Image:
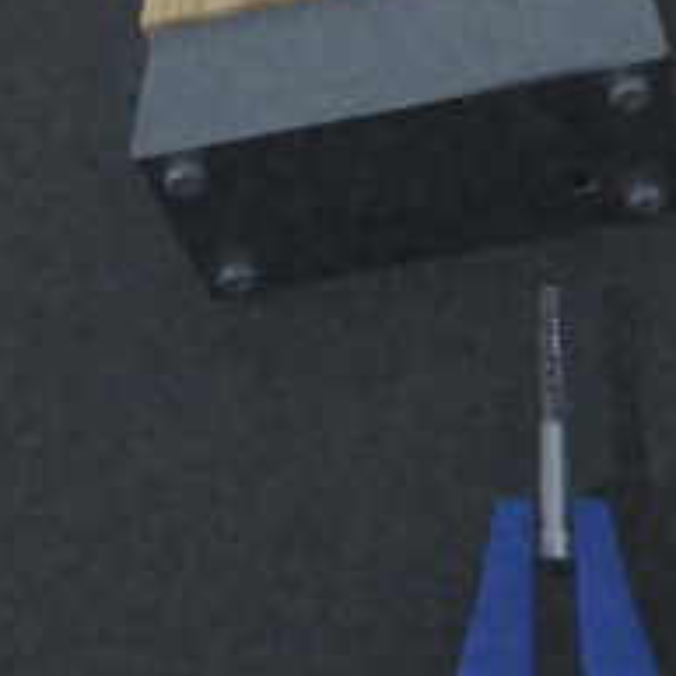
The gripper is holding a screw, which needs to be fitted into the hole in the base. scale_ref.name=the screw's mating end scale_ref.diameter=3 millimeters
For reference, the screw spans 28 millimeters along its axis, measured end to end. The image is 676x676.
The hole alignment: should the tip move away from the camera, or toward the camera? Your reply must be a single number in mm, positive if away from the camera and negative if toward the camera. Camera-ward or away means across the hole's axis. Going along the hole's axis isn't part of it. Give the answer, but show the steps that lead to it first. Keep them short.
Tip at (552, 293), hole at (582, 181)
Gap along the axis ≈ 10.8 mm
Pushed straight in, it lands at (539, 209)
Its miss has a component of 19.6 px away from the camera
Scale that way ≈ 4.34 px/mm
Offset = 19.6 / 4.34 = 4.5 mm
Answer: -4.5
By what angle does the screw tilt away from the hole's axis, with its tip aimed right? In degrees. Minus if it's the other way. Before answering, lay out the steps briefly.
Tip at (552, 293)
20 mm back along its center line: (553, 483)
If it were straight, that would be at (581, 483)
The difference has a component of 27.4 px left
At about 9.09 px/mm, that's 27.4 / 9.09 = 3.0 mm
Its back end leans asin(3.0 / 20) = 9° that way, so its tip points right
Answer: 9
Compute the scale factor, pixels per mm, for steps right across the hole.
7.5
